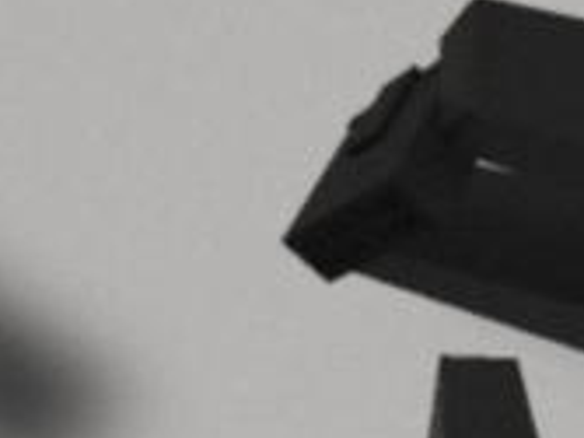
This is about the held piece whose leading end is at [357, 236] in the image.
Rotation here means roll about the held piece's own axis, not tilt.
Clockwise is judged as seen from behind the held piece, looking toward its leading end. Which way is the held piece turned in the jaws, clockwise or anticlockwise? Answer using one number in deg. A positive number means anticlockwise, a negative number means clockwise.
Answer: 12
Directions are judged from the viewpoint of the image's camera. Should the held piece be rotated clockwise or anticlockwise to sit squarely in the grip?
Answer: Anticlockwise
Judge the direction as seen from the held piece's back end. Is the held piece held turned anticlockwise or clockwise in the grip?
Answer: Anticlockwise
